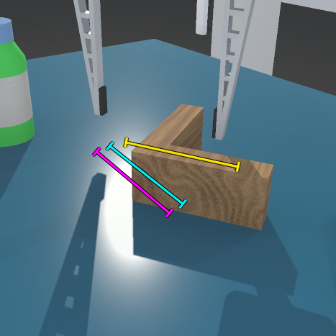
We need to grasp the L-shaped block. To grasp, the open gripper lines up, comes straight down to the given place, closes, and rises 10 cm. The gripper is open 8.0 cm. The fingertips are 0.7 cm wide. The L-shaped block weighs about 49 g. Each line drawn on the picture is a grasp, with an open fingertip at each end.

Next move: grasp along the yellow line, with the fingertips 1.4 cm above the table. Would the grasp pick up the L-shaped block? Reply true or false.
true
